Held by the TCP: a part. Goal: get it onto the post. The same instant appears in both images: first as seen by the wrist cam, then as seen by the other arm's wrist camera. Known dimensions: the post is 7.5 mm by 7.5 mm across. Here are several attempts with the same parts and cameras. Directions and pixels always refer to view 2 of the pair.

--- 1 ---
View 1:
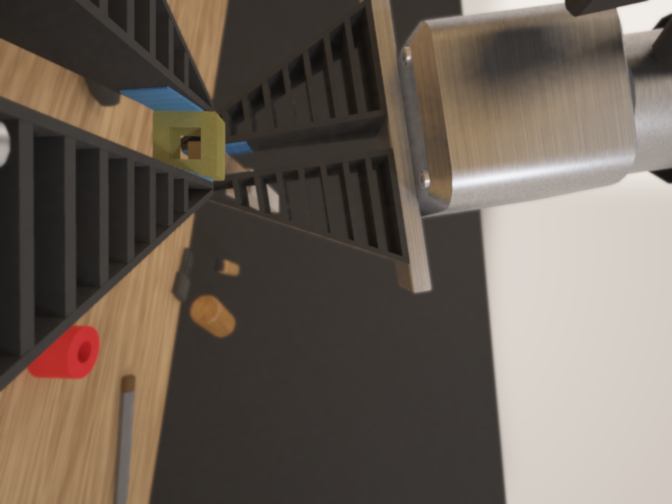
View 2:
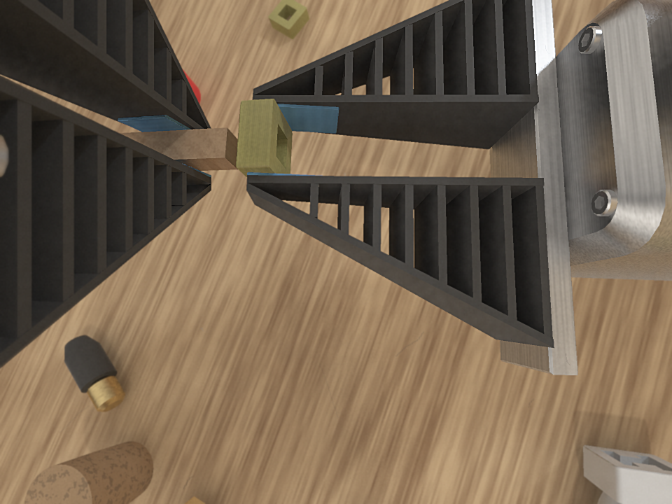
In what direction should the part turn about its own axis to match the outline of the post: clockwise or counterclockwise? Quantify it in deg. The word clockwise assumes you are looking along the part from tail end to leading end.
0 degrees
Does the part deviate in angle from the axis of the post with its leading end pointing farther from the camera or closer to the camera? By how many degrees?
0 degrees
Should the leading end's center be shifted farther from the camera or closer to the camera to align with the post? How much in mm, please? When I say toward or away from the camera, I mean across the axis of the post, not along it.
0 mm

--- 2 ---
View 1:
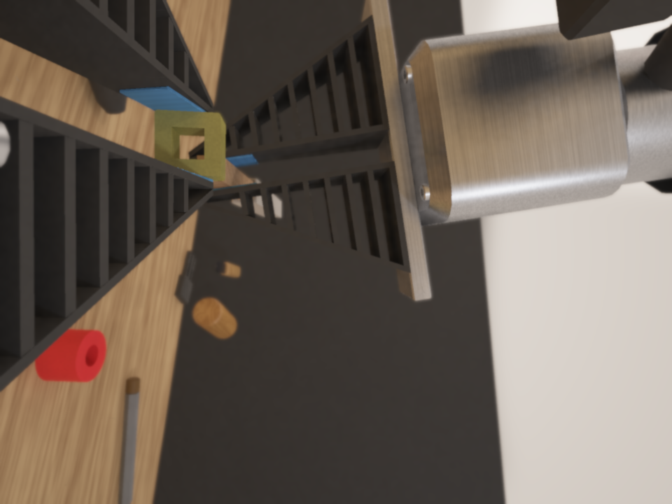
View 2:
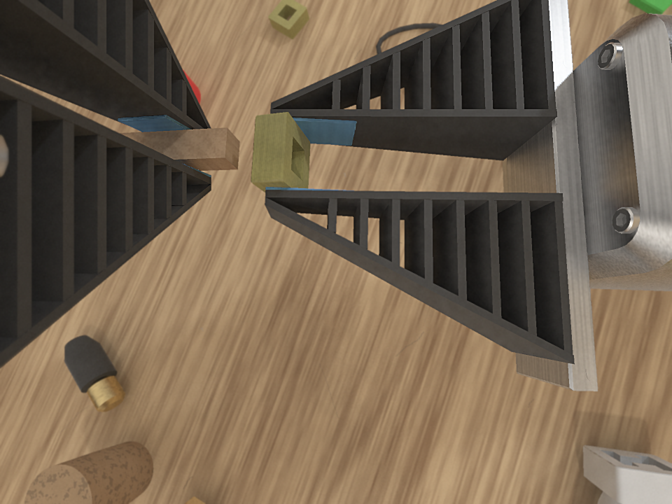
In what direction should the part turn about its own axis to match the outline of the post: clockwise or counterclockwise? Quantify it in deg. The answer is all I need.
0 degrees
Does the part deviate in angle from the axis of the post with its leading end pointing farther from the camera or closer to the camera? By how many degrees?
Farther, 6 degrees

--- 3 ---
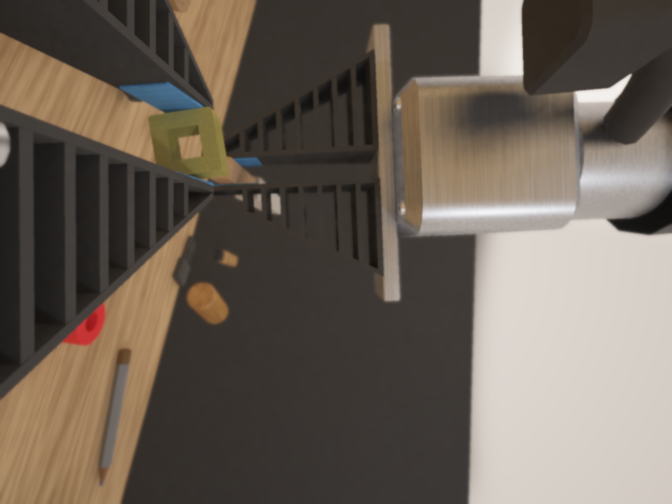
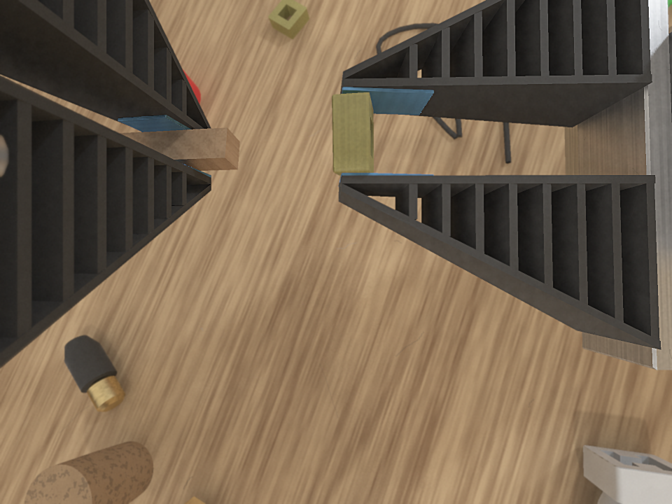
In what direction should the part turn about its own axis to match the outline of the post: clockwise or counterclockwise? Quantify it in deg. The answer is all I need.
Clockwise, 16 degrees
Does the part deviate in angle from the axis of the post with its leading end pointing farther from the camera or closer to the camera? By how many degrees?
0 degrees
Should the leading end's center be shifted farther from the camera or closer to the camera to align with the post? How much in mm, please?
Farther, 1 mm

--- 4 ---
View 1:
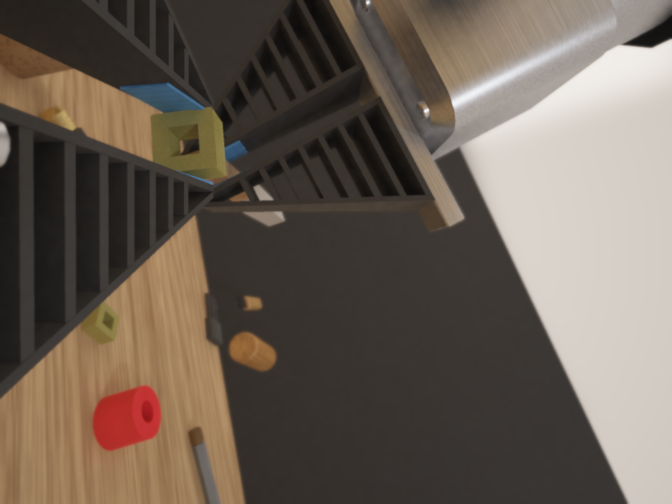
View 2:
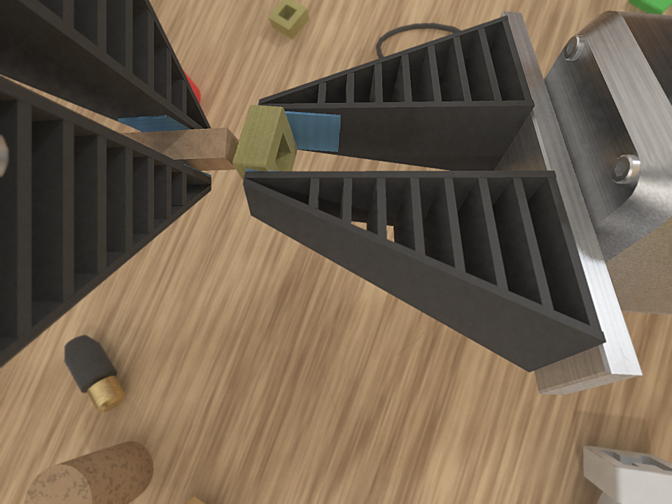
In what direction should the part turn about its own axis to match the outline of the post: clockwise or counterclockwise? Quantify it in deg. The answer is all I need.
Counterclockwise, 12 degrees
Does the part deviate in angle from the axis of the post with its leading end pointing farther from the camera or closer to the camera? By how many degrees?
Farther, 3 degrees
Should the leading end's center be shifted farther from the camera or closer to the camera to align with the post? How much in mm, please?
Farther, 1 mm

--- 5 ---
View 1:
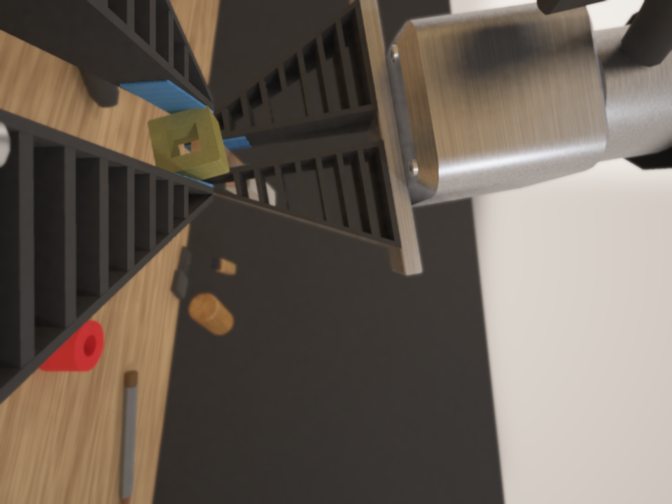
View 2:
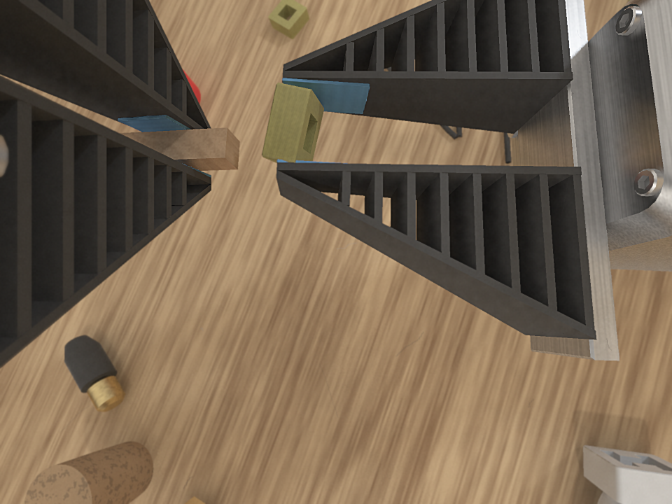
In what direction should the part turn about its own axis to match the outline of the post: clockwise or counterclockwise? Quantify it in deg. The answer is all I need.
Clockwise, 15 degrees

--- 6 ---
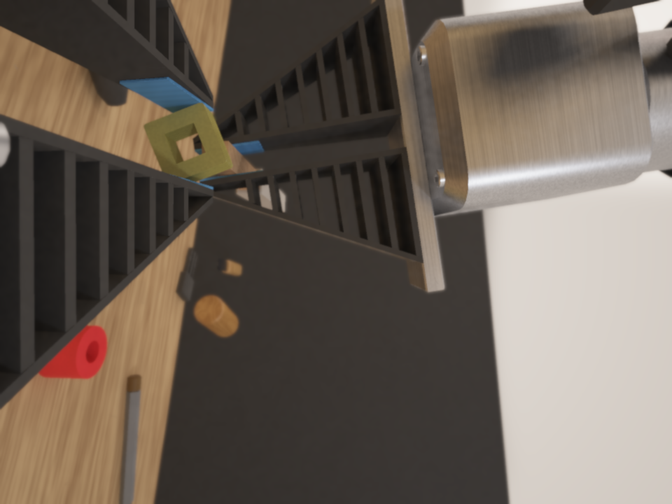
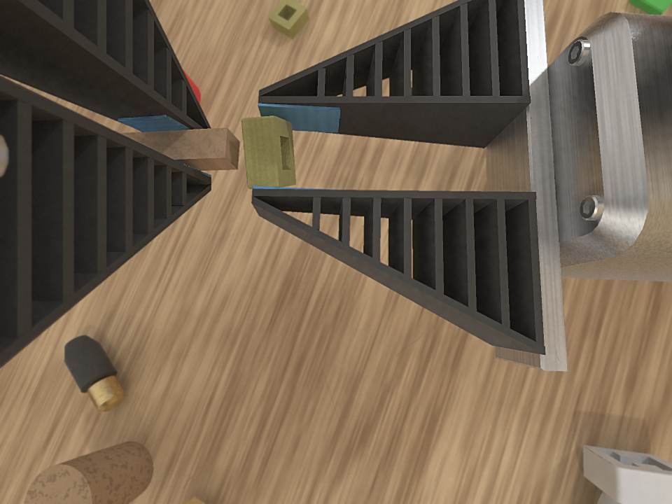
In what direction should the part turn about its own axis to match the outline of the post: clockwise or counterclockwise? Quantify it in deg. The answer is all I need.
Clockwise, 22 degrees
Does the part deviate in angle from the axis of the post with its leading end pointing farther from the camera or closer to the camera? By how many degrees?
0 degrees
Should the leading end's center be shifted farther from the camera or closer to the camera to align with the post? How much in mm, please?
Closer, 4 mm
